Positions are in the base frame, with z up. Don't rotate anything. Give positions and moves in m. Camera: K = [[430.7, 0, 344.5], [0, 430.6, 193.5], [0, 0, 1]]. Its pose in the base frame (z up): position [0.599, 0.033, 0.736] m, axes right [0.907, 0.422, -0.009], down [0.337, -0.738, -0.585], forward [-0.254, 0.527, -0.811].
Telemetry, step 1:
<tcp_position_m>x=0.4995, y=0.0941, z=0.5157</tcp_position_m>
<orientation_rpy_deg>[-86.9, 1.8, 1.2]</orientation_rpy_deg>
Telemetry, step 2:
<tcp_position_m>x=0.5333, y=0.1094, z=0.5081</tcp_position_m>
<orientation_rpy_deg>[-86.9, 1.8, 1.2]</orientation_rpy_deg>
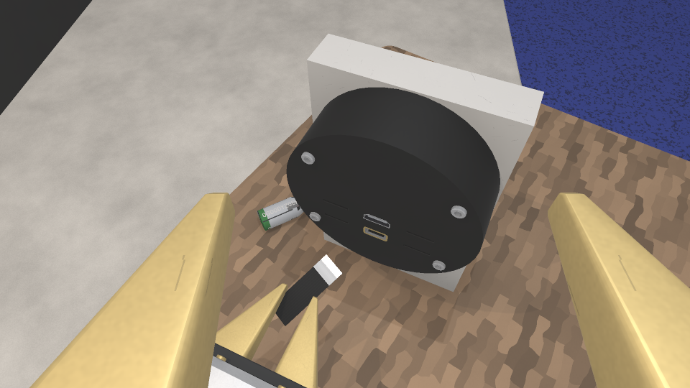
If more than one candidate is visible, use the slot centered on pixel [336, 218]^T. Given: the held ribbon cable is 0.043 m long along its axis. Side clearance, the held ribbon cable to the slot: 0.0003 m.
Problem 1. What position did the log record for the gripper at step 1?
x=0.4995, y=0.0941, z=0.5157
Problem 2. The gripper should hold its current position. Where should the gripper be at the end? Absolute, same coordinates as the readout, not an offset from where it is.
x=0.5333, y=0.1094, z=0.5081
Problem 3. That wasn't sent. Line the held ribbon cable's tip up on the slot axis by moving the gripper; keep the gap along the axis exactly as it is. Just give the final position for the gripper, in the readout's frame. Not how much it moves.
x=0.5232, y=0.1094, z=0.5148
